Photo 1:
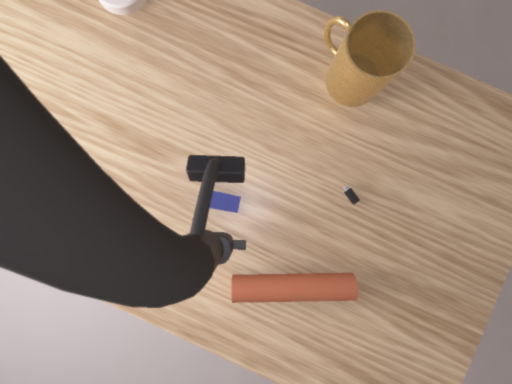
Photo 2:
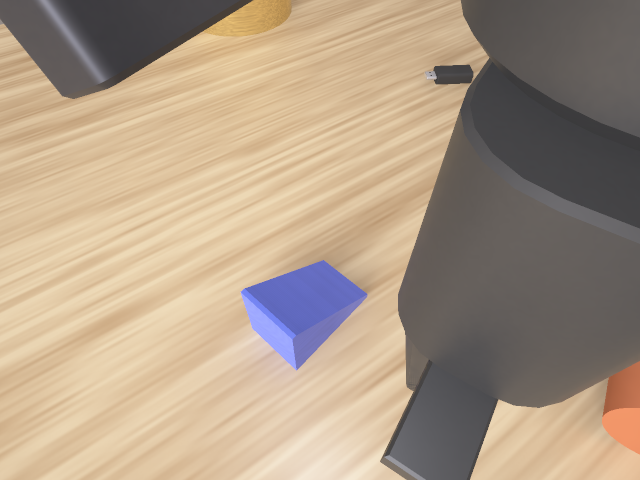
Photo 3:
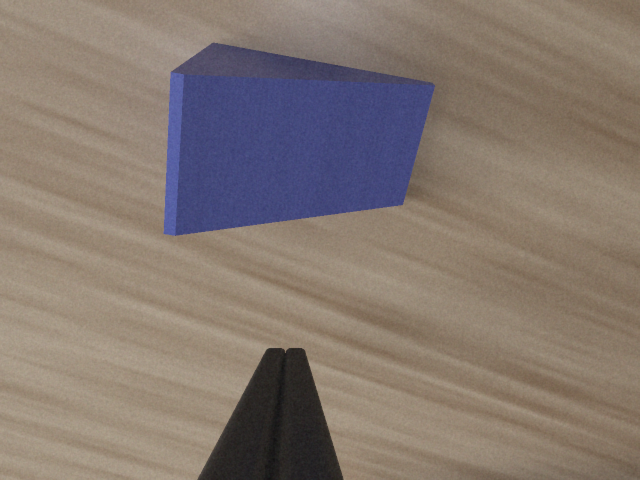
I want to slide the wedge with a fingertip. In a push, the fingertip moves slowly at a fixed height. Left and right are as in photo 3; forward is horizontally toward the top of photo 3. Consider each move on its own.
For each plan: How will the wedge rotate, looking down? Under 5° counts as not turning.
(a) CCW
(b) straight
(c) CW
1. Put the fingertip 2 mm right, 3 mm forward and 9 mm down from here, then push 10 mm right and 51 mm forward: a
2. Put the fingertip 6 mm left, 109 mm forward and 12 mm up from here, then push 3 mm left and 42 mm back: a
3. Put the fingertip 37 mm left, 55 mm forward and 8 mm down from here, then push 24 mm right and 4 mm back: a
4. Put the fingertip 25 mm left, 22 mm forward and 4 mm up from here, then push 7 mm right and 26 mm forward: c
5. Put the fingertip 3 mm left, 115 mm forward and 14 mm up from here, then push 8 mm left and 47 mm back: a
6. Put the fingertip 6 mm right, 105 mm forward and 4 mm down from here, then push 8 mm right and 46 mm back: c
